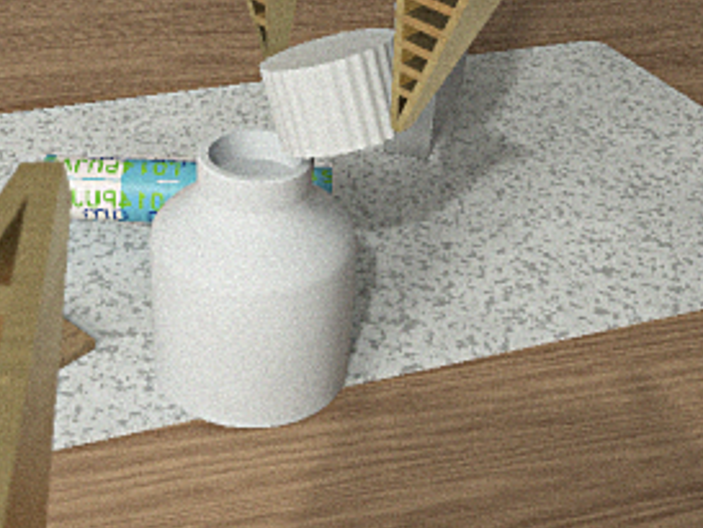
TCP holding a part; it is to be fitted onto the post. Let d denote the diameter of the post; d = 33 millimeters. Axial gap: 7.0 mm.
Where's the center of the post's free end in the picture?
[255, 152]

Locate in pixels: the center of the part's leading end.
[348, 132]

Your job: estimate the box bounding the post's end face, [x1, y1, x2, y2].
[199, 126, 311, 181]

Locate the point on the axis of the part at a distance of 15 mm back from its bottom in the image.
[335, 81]

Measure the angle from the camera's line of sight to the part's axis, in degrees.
74.6

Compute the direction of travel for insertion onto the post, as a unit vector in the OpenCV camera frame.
[-0.02, 0.87, 0.49]

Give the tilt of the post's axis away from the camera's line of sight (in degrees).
61.0

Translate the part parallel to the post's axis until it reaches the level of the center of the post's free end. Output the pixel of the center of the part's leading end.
[346, 154]

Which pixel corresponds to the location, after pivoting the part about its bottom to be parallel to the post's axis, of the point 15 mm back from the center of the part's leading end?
[351, 83]

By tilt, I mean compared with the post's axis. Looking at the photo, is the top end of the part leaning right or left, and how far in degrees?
Left, 16.9°

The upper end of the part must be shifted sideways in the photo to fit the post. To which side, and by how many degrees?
Right, 16.9°

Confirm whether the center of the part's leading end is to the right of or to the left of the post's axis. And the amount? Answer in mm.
25.6 mm right

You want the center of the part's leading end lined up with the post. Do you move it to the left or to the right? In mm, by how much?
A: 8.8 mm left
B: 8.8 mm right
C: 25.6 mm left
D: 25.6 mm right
C

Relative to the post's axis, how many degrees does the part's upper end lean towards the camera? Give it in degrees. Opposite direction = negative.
-12.4

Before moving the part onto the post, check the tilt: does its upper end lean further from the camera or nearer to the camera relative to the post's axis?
Further
